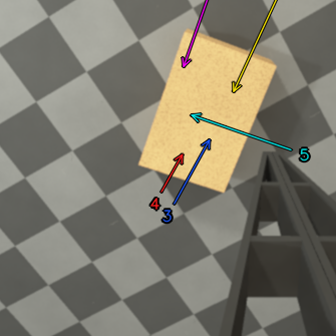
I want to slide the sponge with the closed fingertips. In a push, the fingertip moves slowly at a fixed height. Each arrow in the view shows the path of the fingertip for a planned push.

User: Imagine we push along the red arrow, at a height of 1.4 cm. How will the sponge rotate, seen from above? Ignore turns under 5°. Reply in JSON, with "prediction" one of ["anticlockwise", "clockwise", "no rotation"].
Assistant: {"prediction": "no rotation"}
